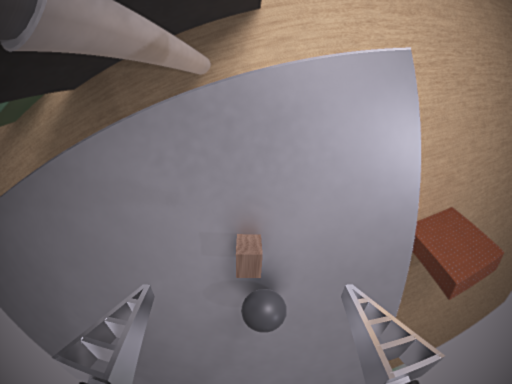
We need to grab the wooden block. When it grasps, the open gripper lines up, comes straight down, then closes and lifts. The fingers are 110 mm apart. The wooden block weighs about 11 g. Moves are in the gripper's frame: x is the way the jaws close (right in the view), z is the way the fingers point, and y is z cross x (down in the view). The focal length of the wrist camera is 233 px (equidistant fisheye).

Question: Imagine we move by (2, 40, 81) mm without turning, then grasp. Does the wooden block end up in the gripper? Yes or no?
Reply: Yes
